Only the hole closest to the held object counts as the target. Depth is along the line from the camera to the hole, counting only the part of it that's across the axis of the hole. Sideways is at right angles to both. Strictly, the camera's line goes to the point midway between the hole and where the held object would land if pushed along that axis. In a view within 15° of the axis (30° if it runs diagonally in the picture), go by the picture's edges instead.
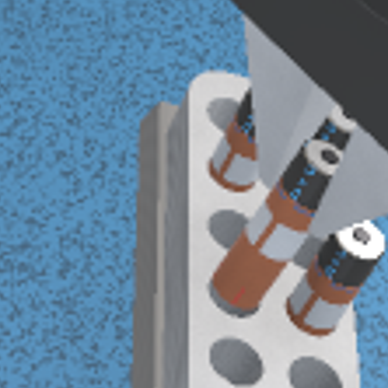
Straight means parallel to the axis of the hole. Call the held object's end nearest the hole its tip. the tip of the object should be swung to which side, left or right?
right

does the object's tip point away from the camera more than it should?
no
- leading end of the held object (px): (235, 289)
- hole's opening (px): (234, 294)
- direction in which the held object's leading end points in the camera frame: [-0.41, 0.77, 0.50]
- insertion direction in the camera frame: [-0.27, 0.73, 0.63]
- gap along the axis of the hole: 3.6 mm
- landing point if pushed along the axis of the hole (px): (230, 297)
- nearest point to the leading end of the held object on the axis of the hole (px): (239, 286)
